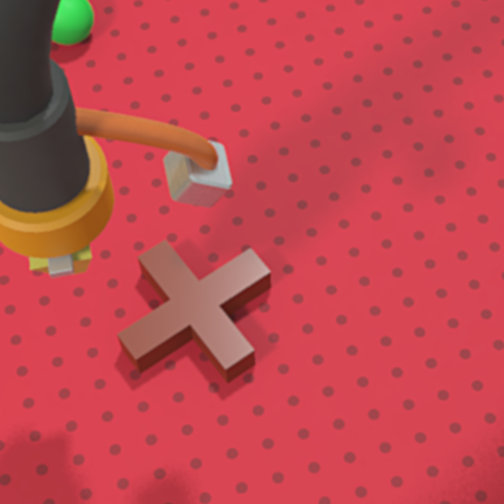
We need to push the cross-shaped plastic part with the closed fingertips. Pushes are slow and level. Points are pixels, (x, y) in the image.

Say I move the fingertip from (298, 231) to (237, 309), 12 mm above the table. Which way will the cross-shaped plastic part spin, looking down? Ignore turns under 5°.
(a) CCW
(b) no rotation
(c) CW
c

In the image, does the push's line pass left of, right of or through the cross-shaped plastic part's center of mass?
Right of it

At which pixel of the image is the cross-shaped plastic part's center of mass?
(196, 310)
